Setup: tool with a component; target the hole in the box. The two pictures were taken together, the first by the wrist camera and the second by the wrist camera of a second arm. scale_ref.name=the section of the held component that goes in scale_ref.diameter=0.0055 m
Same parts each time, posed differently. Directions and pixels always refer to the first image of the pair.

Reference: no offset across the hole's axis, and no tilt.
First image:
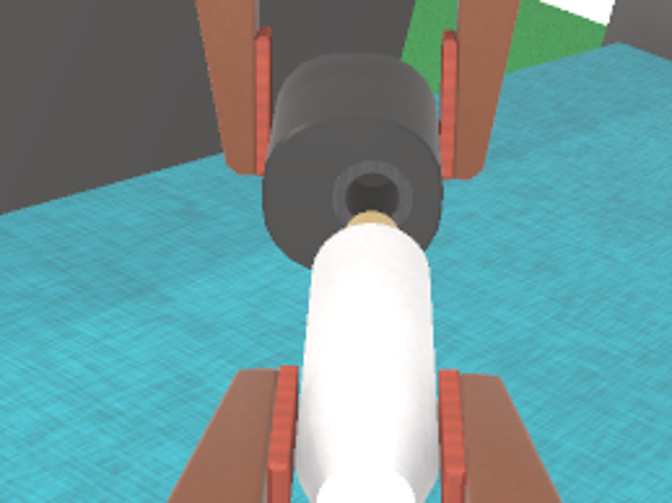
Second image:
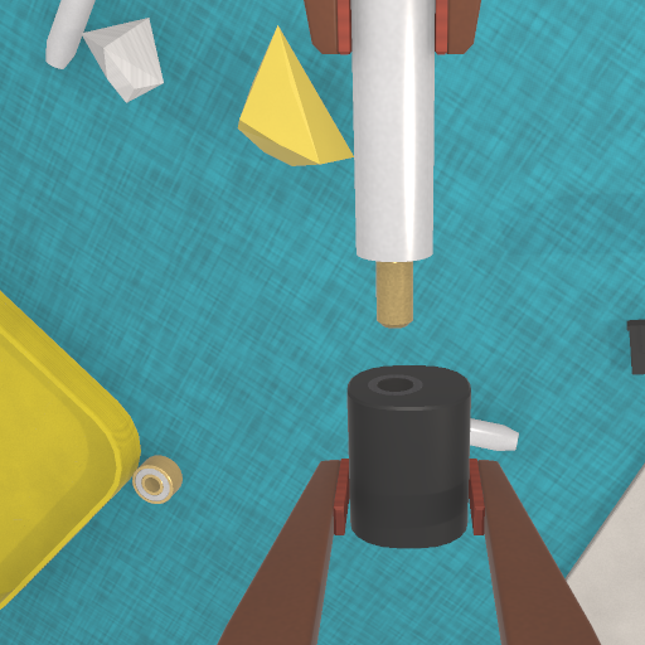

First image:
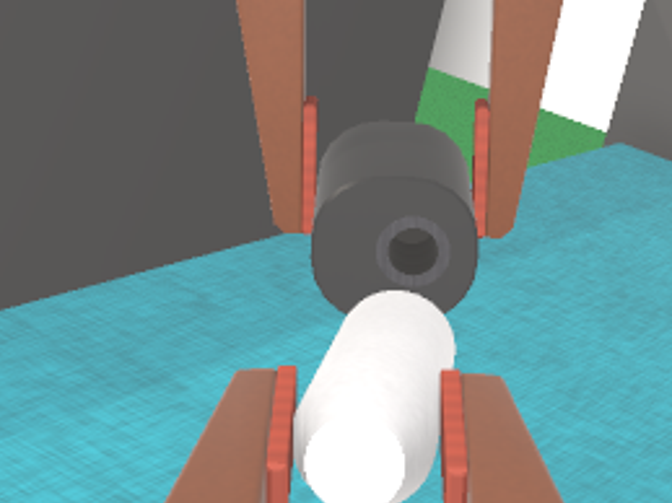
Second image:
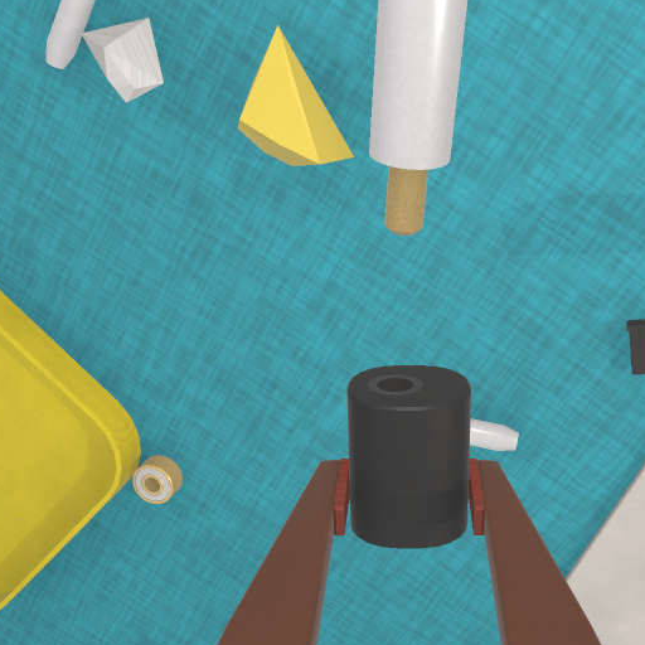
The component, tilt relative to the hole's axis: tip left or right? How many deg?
right, 4.1°

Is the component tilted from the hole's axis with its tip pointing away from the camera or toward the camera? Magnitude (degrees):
away, 11.0°

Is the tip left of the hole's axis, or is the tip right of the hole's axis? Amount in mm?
left, 1.3 mm

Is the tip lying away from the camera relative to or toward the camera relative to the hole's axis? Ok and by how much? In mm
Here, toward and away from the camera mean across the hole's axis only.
toward, 0.7 mm

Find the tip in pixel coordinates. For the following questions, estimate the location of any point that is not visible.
(404, 326)

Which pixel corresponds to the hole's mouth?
(413, 251)

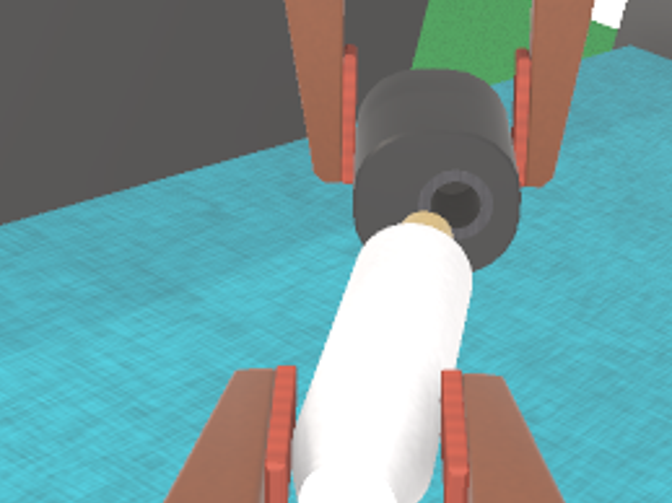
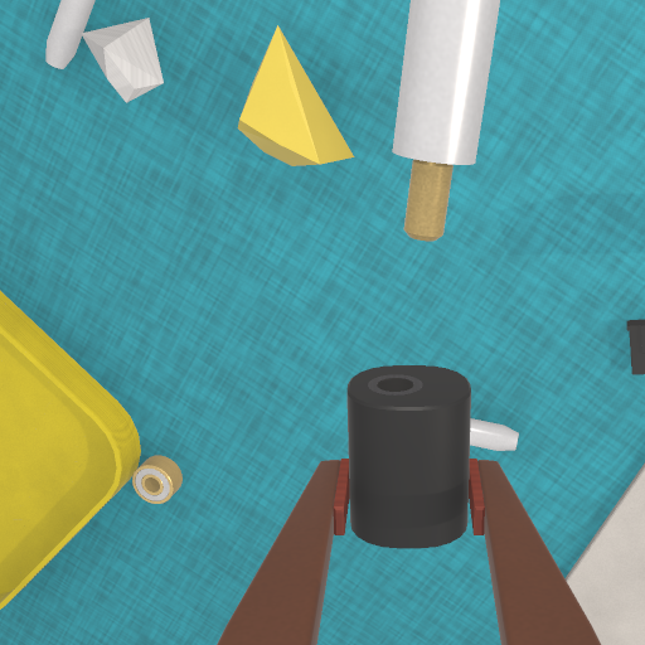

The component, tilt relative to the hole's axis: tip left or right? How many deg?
right, 7.4°

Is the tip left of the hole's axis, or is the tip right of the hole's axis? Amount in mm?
left, 3.3 mm

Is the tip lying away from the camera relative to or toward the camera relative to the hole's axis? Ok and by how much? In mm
toward, 6.8 mm

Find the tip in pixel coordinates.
(426, 234)

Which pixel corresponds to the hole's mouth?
(455, 205)

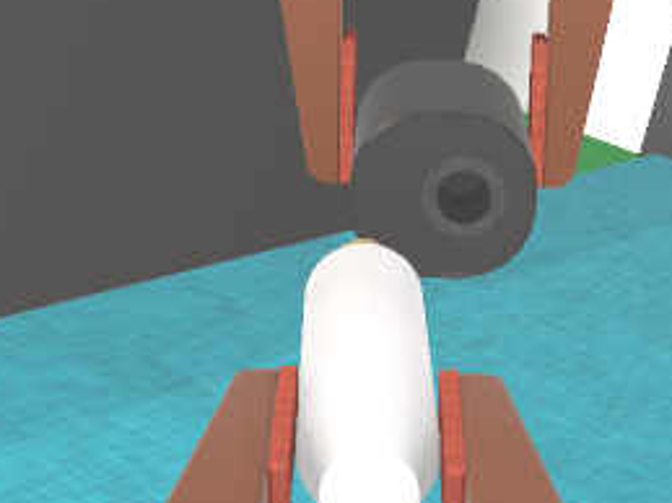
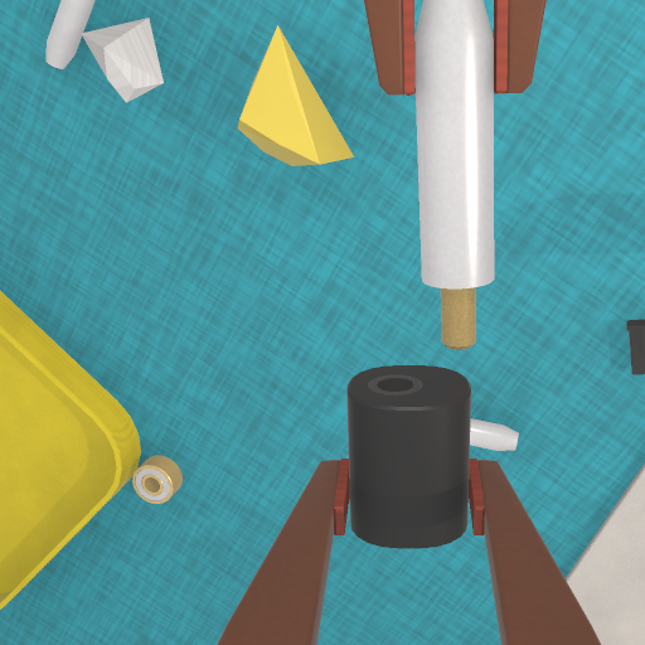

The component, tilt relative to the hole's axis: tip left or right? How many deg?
left, 2.1°

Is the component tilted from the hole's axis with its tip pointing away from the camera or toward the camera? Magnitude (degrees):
away, 0.3°

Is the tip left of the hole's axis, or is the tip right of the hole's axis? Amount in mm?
left, 10.2 mm

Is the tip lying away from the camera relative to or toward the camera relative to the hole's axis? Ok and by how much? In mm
away, 5.5 mm

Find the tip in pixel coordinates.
(362, 261)

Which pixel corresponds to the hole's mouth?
(463, 197)

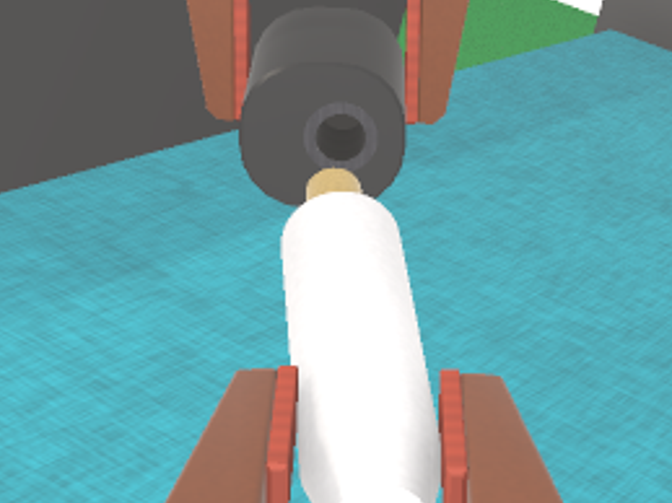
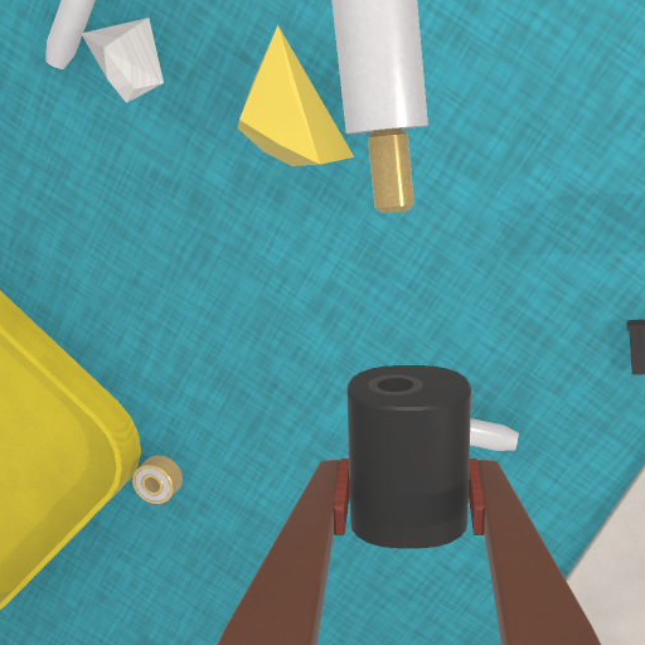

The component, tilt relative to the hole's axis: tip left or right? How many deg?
left, 5.8°

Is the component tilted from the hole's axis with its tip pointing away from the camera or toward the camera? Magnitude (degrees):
toward, 6.8°

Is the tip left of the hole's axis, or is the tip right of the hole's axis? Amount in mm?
left, 0.4 mm

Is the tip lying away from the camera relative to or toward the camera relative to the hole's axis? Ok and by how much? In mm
toward, 4.4 mm

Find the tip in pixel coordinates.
(332, 188)

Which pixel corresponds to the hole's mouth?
(340, 137)

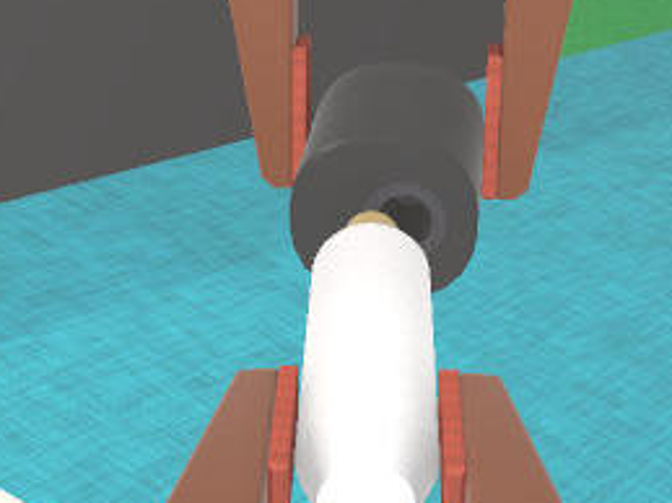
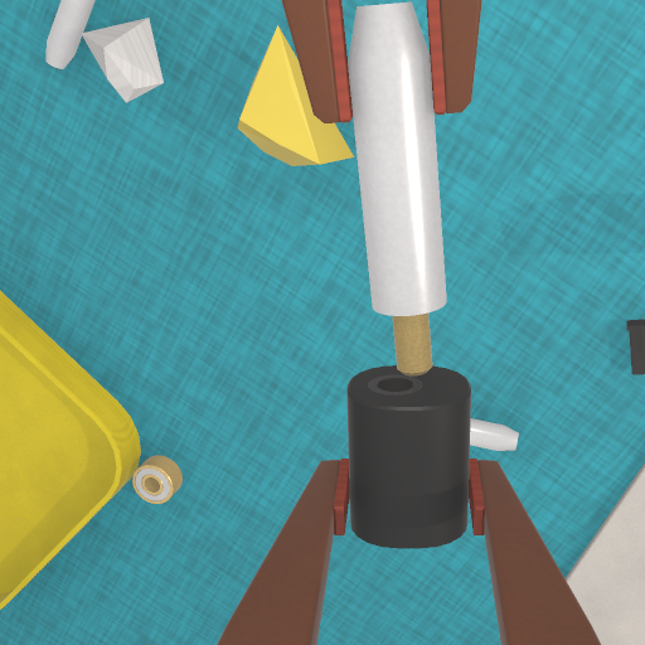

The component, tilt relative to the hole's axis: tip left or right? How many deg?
left, 4.3°

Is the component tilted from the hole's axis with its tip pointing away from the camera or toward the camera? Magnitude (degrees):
away, 2.4°

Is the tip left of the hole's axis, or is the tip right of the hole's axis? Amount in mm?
left, 2.9 mm

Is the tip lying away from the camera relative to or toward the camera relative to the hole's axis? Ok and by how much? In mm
away, 1.1 mm

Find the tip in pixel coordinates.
(371, 233)

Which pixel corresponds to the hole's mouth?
(403, 221)
